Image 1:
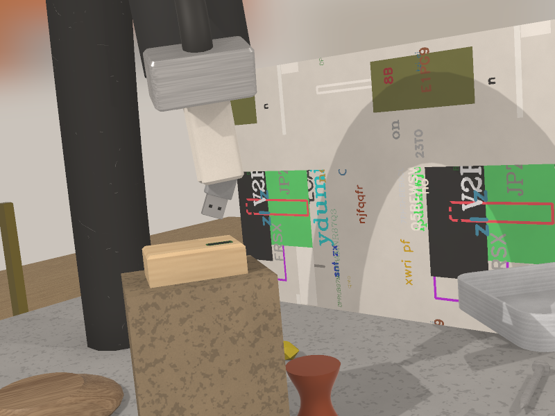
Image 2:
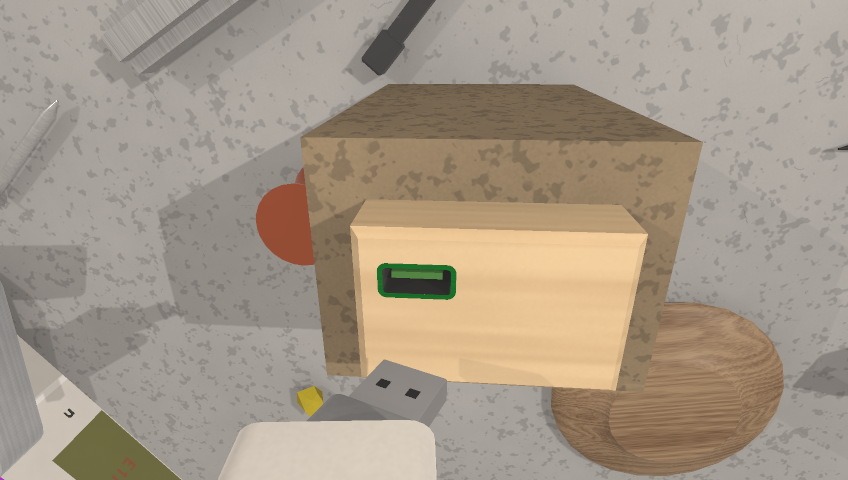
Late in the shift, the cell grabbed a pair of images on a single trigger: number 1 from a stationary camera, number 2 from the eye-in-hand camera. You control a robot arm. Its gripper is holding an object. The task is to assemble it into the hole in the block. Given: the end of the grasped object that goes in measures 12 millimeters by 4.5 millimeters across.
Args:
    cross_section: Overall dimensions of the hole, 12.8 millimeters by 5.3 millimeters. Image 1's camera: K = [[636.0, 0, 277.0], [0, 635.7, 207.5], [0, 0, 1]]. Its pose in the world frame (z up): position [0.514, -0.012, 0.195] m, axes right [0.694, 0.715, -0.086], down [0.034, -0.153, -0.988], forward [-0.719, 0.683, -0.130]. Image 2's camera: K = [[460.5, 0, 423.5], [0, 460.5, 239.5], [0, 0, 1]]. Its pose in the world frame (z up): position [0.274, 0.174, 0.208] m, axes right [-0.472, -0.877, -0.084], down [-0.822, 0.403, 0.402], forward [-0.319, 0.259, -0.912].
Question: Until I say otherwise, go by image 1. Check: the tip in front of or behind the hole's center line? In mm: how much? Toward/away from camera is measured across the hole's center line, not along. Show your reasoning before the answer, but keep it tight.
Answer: Image 1: tip at (211, 216), hole at (219, 243)
Image 2: tip at (414, 378), hole at (416, 281)
Let g be the gap along the axis, d the offset away from image 1's camera, and s the offset to the right in image 1
s ≈ -2.8 mm
In image 1 it looks 15.4 mm out along the axis: 0.98 g + 0.18 d = 15.4
In image 2 it looks 16.0 mm out along the axis: 0.49 g + 0.87 d + 0.02 s = 16.0
Solving: g = 13.7 mm, d = 10.7 mm
=> Behind, 10.7 mm

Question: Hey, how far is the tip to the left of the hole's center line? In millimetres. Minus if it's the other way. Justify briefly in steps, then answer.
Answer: Tip at (211, 216), hole at (219, 243)
Gap along the axis ≈ 13.8 mm
Pushed straight in, it lands at (213, 240)
Its miss has a component of 5.1 px to the left
Scale that way ≈ 1.8 px/mm
Offset = 5.1 / 1.8 = 2.8 mm
=> 2.8

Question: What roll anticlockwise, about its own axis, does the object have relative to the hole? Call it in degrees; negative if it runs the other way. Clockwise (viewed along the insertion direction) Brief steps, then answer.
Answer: Across its tip, its midline runs from (201, 213) to (221, 219)
Matched to the hole, that would run from (201, 213) to (221, 219)
So it's rolled about 0°
=> 0

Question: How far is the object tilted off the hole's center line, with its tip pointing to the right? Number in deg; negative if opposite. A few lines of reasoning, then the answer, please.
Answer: Tip at (211, 216)
10 mm back along its center line: (216, 199)
If it were straight, that would be at (209, 198)
The difference has a component of 6.6 px to the right
At about 1.79 px/mm, that's 6.6 / 1.79 = 3.7 mm
Its tail end leans asin(3.7 / 10) = 22° that way, so its tip points to the left
=> -22

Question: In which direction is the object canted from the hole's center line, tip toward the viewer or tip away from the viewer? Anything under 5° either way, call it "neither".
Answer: neither

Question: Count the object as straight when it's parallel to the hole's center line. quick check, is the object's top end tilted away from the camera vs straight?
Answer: yes

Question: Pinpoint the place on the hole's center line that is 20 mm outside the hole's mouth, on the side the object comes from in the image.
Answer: (215, 207)

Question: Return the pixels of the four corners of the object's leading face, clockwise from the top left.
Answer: (200, 213), (220, 218), (222, 219), (202, 214)

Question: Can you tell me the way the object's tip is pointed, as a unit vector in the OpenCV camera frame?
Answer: [-0.28, 0.96, 0.05]

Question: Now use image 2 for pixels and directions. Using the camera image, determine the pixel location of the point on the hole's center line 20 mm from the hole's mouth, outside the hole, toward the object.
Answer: (402, 347)

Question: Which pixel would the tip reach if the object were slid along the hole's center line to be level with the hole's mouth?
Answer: (422, 331)

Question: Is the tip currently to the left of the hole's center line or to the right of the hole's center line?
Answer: Right

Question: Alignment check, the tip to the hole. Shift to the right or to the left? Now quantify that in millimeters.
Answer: Left, 2.7 mm
